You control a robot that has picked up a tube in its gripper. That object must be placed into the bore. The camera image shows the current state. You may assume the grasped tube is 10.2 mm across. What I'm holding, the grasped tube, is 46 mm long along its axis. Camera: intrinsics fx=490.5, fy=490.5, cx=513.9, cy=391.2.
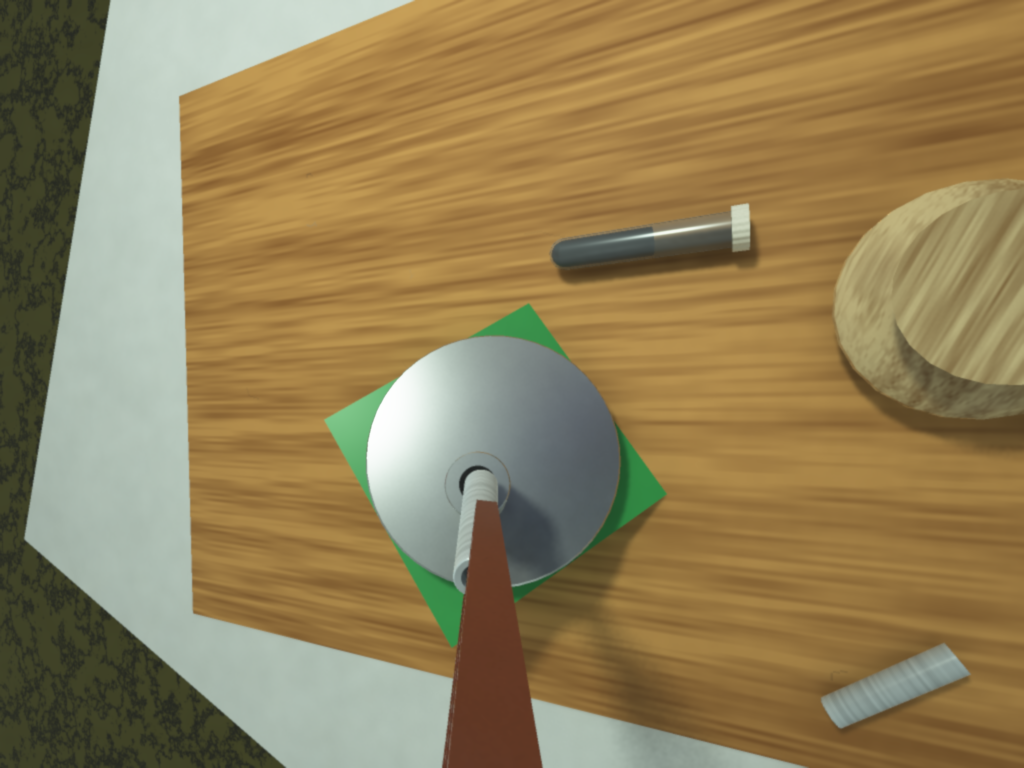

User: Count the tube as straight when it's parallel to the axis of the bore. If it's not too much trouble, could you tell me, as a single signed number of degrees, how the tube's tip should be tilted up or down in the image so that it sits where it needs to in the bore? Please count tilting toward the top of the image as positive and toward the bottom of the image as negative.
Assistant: -32°

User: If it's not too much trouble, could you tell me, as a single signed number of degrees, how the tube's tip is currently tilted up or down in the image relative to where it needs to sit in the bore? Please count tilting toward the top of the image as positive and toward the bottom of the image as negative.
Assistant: +32°

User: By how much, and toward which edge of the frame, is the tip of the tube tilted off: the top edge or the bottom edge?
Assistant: 32° toward the top edge

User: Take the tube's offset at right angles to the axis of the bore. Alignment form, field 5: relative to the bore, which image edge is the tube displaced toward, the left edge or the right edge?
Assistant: Right edge

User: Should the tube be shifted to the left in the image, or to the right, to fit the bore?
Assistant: It should be shifted to the left.

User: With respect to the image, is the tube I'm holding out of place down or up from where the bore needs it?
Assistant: down

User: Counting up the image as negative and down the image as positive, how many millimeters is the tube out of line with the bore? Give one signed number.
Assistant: +0.9 mm
